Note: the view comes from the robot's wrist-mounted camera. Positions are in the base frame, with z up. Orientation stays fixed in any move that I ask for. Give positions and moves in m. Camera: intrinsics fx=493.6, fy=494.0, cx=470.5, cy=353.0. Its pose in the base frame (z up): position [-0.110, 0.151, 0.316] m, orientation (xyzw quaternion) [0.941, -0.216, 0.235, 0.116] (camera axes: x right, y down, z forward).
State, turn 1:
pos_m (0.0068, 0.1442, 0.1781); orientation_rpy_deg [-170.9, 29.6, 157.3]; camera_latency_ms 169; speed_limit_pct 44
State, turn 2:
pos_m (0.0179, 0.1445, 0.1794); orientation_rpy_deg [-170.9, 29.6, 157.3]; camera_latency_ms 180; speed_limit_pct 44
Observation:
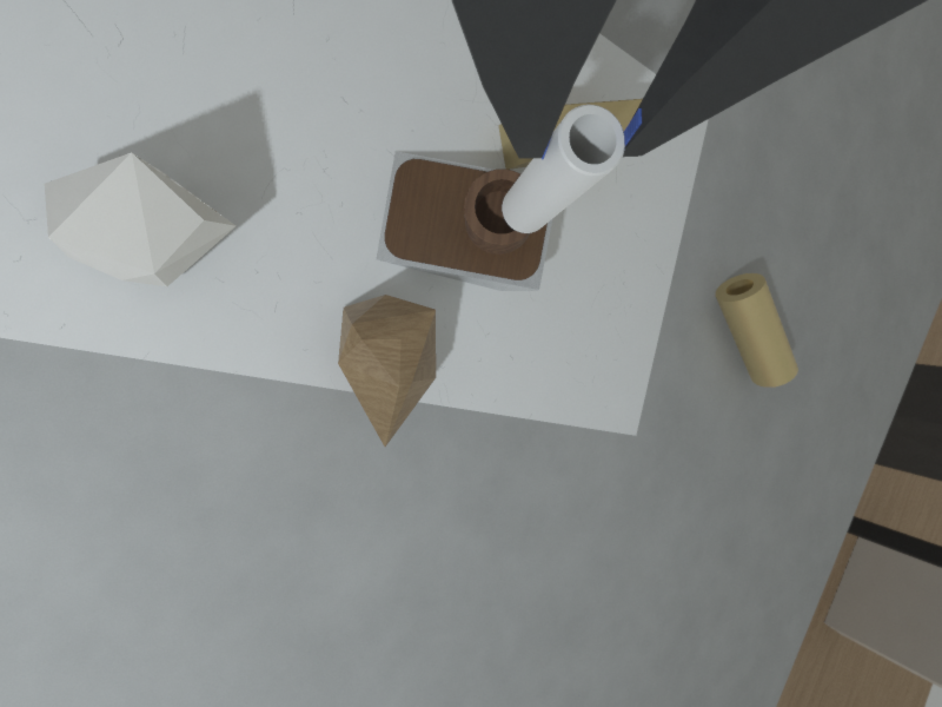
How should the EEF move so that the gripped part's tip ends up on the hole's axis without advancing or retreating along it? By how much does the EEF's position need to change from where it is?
(-0.0064, 0.0075, -0.0056)
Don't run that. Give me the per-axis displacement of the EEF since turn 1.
(0.0111, 0.0003, 0.0013)
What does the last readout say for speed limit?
44%
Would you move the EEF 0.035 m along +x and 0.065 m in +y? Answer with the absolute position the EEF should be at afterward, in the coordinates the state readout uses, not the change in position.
(0.0529, 0.2095, 0.1794)
